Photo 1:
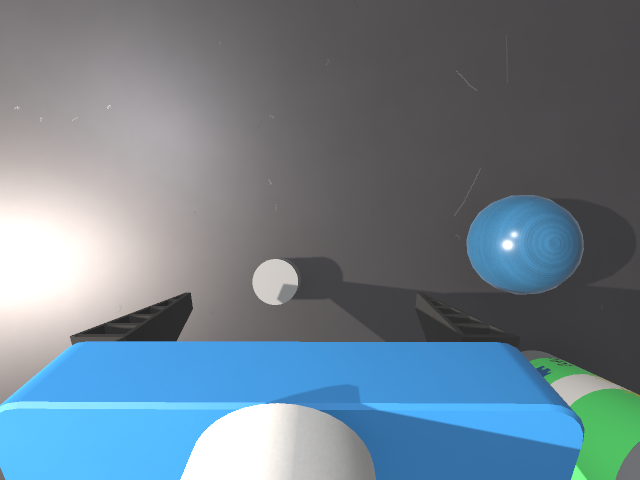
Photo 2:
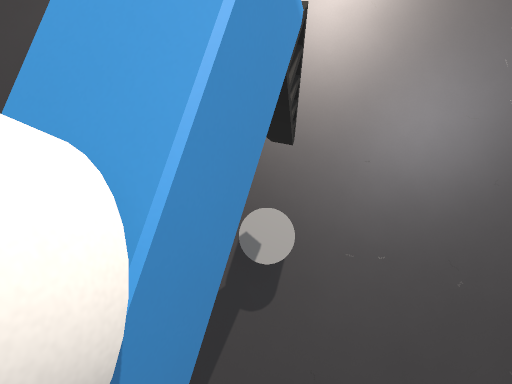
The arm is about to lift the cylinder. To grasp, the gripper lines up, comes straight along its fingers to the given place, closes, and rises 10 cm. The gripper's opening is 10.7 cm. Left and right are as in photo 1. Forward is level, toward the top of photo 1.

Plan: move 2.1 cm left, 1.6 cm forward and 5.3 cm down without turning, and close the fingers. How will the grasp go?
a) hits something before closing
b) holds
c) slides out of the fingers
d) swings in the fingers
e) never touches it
b

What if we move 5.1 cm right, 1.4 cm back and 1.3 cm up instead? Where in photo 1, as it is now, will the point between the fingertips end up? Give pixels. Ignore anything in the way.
(419, 338)

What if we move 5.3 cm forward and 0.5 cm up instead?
(303, 188)

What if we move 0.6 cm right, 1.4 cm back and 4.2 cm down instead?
(317, 313)

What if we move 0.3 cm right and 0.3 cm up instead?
(310, 301)
